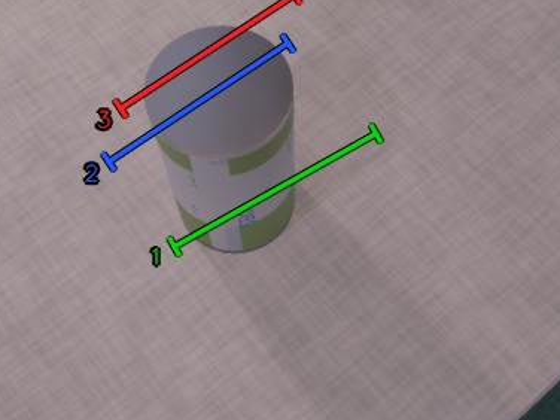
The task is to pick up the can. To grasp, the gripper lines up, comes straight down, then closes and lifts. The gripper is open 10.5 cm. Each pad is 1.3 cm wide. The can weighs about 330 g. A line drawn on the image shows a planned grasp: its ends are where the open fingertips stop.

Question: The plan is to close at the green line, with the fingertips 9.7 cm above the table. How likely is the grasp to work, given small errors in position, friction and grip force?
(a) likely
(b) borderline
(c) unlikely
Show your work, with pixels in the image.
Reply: Open fingertips: (174, 246) and (376, 133)
Way in: clear.
Between the pads: nothing. They close 0.6 cm to the side of it.
Answer: c
